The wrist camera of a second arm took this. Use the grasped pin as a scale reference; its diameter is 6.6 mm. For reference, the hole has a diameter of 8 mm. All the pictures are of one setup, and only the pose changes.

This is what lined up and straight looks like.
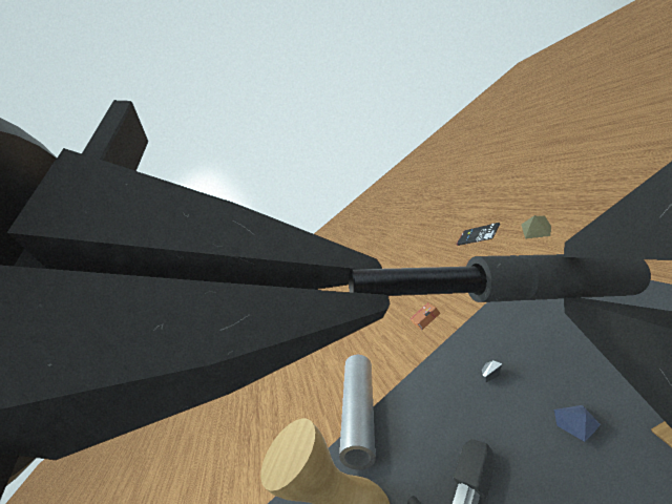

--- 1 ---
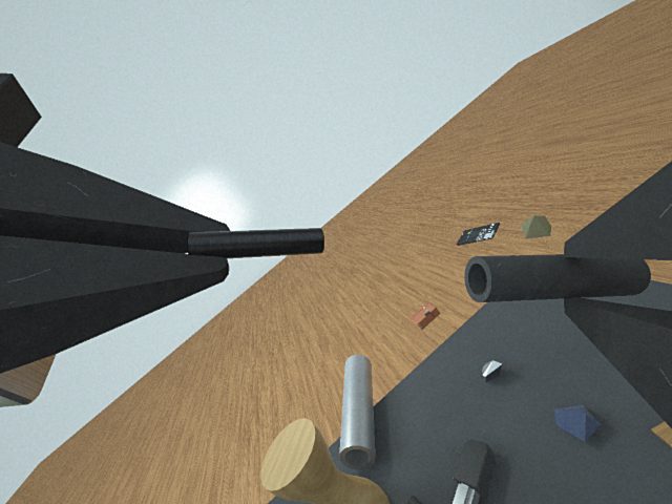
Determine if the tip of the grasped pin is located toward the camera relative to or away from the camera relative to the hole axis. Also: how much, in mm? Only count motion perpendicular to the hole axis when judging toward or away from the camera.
7 mm away
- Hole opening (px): (477, 279)

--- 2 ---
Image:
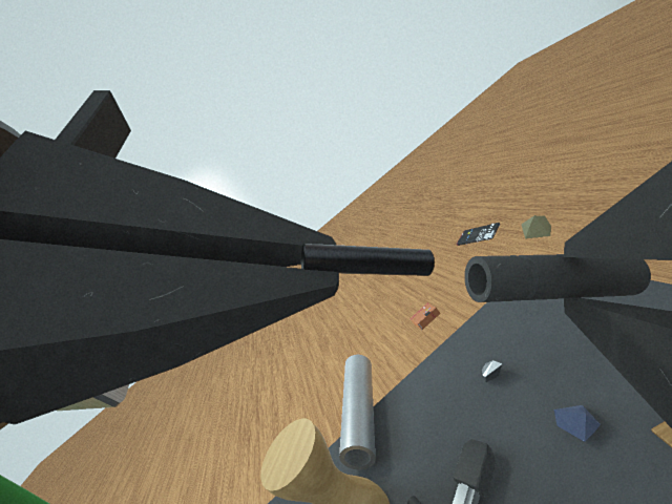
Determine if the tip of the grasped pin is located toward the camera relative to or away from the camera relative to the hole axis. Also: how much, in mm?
1 mm away
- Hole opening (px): (477, 279)

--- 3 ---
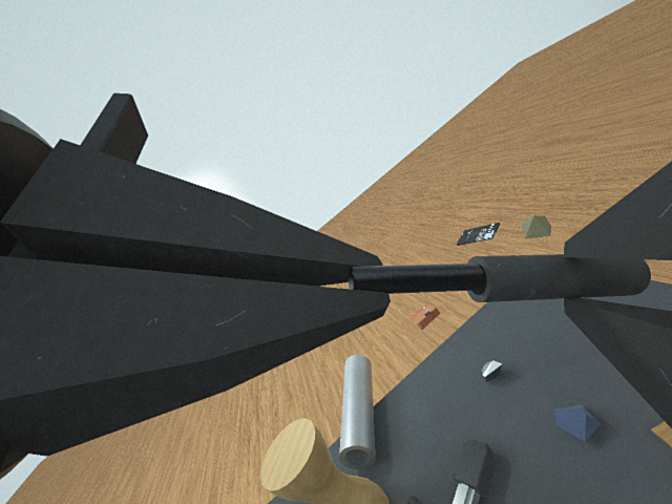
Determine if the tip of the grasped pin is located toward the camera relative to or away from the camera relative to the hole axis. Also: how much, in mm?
1 mm toward
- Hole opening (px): (477, 279)

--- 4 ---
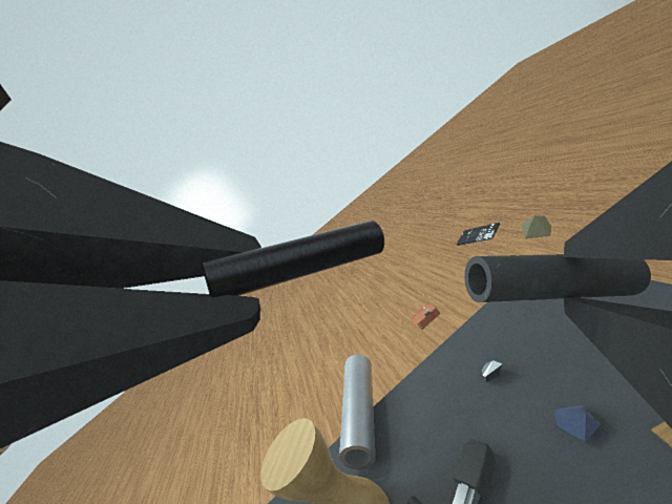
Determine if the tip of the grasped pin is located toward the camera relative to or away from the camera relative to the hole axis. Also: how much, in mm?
14 mm toward
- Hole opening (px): (477, 279)

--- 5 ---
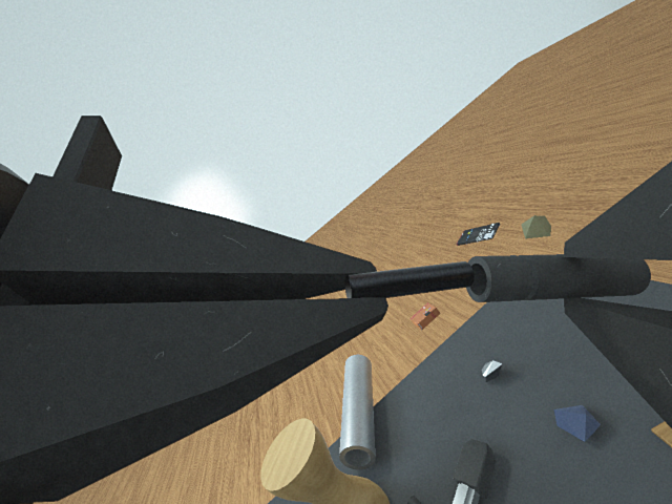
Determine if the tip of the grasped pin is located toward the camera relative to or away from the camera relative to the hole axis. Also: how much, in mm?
2 mm away
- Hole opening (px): (477, 279)

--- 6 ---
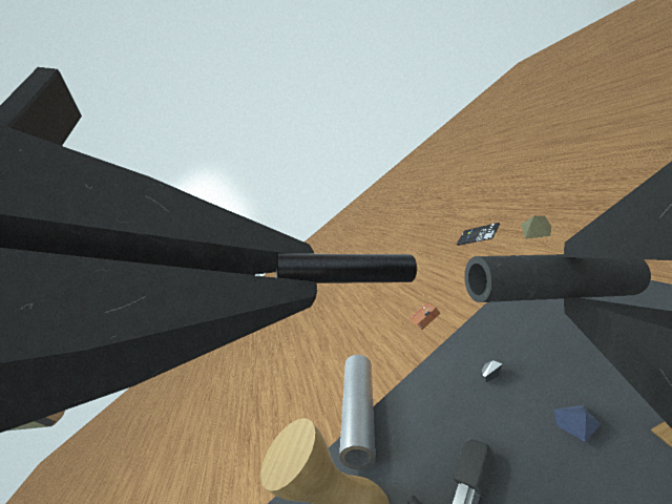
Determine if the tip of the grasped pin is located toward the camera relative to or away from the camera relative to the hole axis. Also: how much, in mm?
2 mm toward
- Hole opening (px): (477, 279)

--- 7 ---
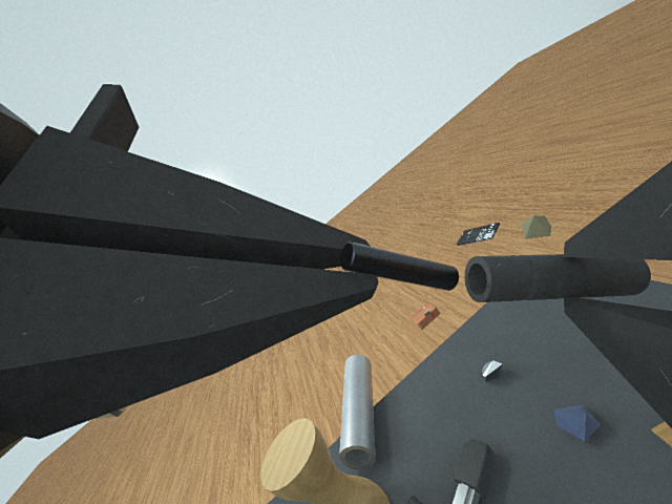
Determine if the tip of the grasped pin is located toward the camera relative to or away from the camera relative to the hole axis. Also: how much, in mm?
6 mm away
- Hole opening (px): (477, 279)
